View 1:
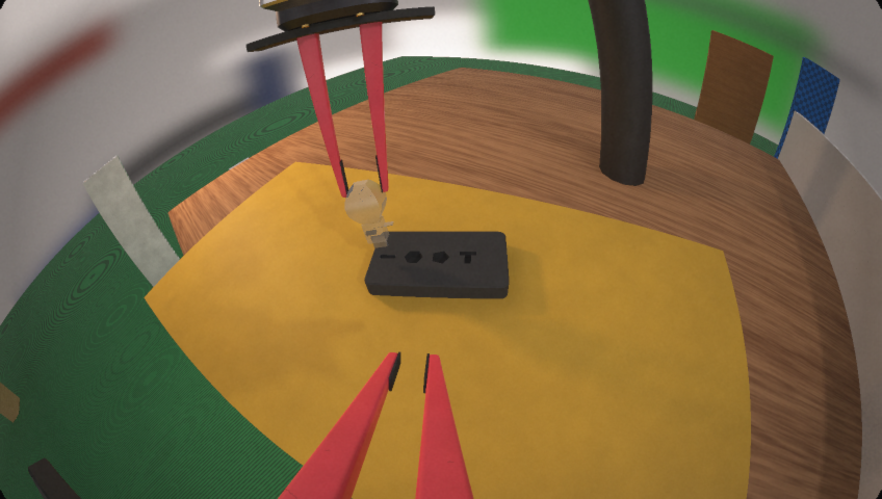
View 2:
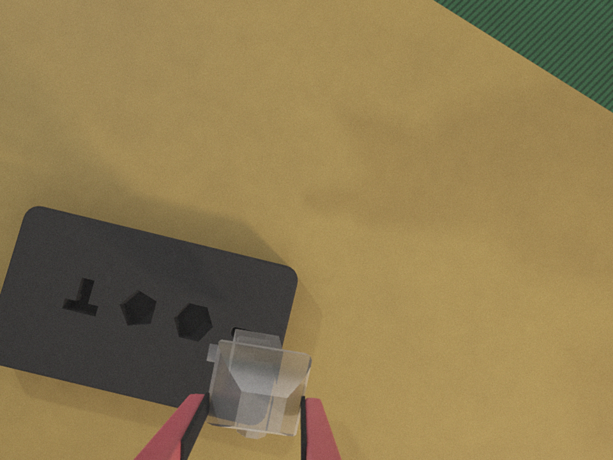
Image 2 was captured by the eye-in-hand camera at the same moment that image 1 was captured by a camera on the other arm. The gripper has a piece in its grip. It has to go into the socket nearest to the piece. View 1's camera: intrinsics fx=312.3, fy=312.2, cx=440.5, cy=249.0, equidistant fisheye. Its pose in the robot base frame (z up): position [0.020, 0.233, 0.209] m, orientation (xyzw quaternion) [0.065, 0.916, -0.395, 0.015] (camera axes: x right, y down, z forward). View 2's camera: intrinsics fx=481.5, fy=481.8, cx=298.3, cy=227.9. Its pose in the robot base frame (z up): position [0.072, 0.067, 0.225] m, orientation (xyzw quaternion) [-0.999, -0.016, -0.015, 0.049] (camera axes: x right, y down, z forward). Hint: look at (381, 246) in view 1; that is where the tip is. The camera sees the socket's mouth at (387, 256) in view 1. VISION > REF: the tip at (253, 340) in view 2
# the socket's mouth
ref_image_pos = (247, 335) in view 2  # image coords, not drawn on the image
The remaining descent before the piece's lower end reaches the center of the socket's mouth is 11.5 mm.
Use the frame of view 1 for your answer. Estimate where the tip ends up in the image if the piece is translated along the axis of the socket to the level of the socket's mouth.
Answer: (384, 256)
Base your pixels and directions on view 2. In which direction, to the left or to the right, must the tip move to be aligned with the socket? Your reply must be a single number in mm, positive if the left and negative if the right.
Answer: 3.0
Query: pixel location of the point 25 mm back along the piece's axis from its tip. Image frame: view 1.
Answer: (372, 220)
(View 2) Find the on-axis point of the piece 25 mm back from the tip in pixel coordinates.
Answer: (256, 365)
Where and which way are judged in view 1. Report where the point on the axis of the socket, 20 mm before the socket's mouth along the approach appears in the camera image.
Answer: (382, 238)
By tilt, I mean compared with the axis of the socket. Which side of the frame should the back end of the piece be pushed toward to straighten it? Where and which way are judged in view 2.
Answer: Left
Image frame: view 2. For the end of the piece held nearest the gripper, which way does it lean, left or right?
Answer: right
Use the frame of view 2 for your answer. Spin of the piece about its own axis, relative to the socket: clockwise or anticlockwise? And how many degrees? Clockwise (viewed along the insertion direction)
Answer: 3° anticlockwise
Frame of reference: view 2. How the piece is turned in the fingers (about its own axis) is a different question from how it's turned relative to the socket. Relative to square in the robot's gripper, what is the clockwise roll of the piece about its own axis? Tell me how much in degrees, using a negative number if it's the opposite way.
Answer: 10
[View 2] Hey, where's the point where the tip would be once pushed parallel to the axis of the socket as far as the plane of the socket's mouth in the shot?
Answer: (255, 336)
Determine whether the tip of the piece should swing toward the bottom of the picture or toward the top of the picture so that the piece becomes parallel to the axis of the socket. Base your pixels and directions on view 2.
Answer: Down
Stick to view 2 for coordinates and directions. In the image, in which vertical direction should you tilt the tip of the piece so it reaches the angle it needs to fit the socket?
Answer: Down
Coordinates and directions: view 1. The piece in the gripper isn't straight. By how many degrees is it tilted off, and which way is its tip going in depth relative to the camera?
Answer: 12°, tip toward the camera
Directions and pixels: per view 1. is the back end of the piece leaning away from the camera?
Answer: yes
